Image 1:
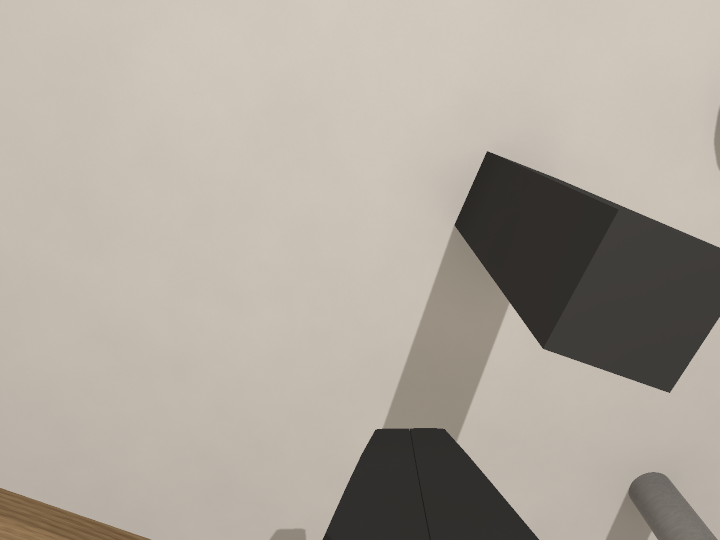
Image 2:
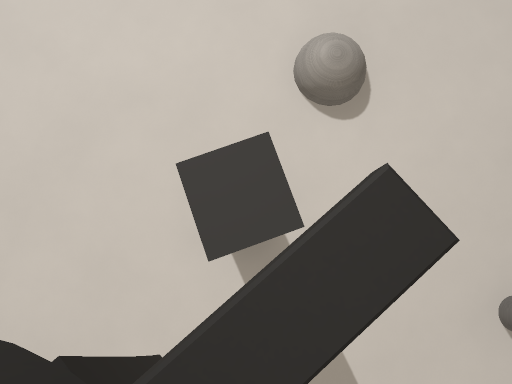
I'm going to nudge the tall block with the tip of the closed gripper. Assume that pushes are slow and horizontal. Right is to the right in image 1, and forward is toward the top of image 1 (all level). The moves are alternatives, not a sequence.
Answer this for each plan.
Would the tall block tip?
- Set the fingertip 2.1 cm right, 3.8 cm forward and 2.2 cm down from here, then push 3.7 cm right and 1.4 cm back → Yes.
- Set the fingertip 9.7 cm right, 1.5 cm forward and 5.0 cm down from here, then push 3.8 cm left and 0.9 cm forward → Yes.
